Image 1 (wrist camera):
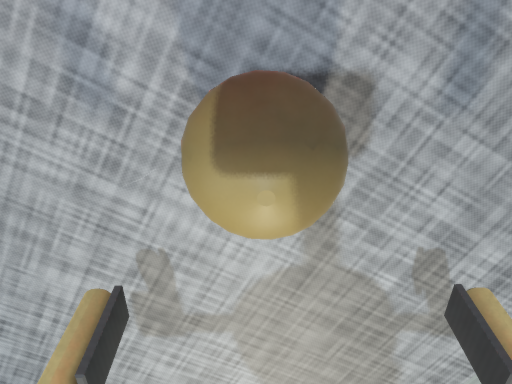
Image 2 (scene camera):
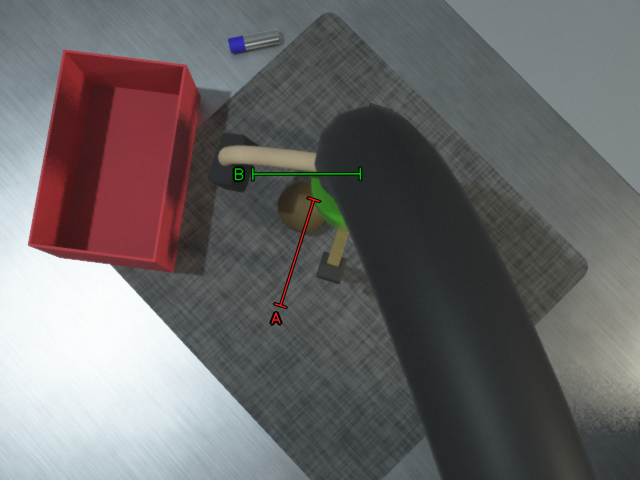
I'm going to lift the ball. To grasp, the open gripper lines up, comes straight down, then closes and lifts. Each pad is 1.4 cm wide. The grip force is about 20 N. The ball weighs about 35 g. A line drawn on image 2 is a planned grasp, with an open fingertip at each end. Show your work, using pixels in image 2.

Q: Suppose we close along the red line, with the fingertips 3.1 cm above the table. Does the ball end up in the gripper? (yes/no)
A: Open fingertips: [280, 305] and [313, 199]
Way in: a finger hits the ball at [307, 193].
Answer: no
